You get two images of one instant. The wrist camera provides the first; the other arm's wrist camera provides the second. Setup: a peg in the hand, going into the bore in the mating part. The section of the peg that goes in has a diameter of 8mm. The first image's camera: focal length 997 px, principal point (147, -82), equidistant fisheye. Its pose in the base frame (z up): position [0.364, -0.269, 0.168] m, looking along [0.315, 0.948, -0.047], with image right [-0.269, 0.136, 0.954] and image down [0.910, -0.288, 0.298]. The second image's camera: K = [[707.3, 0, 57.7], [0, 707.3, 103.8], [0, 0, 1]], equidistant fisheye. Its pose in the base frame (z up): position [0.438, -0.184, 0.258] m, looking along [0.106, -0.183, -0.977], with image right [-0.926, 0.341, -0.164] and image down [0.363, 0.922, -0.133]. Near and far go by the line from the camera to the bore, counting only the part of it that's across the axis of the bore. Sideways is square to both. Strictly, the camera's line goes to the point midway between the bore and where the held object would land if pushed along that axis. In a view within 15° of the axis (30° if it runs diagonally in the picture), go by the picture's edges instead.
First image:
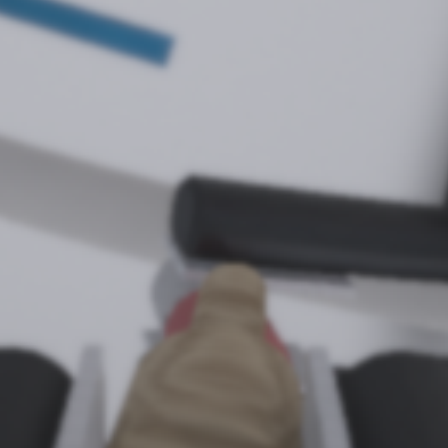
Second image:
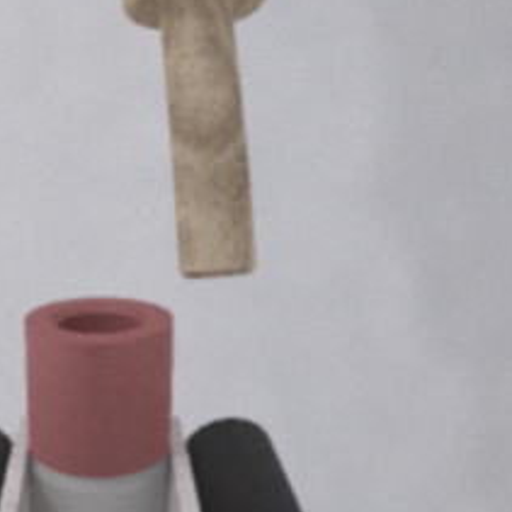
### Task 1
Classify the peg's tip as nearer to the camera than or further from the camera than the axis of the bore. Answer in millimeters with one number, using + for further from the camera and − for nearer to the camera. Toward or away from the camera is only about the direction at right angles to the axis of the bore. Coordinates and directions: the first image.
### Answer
-11.9

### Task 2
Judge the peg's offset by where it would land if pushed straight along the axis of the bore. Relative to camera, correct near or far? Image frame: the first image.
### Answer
Far

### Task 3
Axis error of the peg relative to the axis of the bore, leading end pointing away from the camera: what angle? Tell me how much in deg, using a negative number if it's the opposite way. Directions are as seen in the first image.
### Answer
6

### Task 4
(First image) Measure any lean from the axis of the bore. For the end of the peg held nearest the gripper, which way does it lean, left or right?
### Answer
left
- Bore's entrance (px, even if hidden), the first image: (235, 375)
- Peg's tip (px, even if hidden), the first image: (233, 293)
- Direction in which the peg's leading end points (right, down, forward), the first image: [0.14, 0.01, 0.99]
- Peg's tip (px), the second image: (218, 276)
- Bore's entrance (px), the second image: (99, 317)
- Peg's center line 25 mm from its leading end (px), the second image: (198, 39)
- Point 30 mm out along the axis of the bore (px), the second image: (95, 3)
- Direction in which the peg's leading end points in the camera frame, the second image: [0.05, 0.97, -0.23]
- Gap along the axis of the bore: 3.0 mm
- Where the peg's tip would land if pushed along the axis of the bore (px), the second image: (217, 304)
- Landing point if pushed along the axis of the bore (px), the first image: (229, 284)
